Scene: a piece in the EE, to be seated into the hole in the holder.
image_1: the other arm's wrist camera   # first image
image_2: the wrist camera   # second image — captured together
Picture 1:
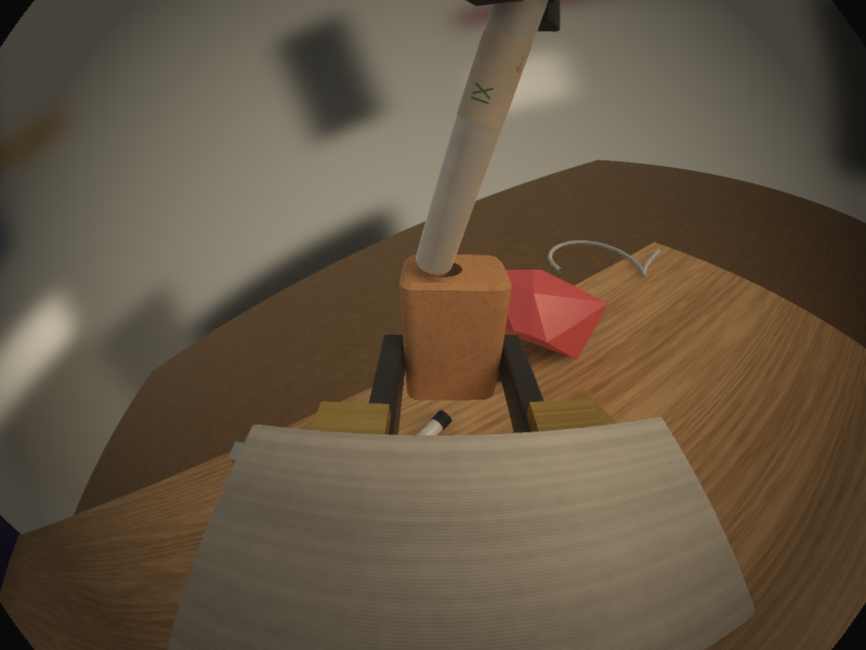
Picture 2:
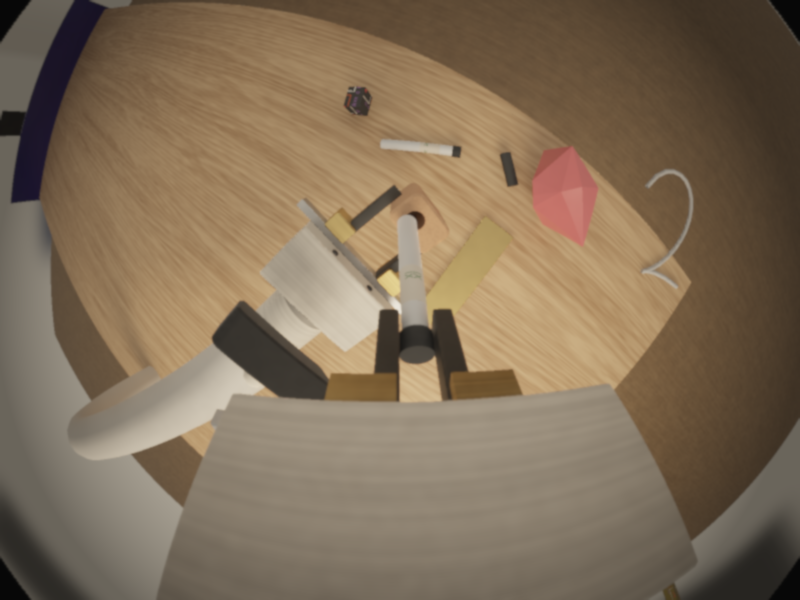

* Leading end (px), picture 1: [432, 264]
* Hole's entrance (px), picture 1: [442, 268]
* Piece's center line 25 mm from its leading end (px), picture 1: [457, 186]
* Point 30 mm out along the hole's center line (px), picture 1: [444, 170]
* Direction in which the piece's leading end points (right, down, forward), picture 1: [-0.25, 0.68, 0.69]
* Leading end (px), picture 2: [406, 222]
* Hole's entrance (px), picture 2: [415, 220]
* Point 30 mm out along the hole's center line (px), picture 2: [418, 236]
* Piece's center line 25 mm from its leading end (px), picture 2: [409, 249]
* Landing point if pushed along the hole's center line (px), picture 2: [406, 220]
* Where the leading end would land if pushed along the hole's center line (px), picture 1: [432, 274]
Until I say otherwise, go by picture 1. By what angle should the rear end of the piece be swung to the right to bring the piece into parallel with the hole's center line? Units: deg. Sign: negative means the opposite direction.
-14.6
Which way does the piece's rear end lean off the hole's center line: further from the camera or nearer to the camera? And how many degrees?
10.2° nearer
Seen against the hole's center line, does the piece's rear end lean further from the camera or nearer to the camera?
Nearer
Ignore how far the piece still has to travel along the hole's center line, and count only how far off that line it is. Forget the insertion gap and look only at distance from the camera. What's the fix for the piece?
Move it away from the camera.
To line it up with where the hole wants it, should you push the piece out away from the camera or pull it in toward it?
Push out
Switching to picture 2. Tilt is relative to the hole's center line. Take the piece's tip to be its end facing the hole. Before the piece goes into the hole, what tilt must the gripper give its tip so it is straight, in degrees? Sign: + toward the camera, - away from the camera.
-17.6°
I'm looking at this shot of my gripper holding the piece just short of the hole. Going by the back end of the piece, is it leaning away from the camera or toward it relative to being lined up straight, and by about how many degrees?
Away from the camera, 17.6°
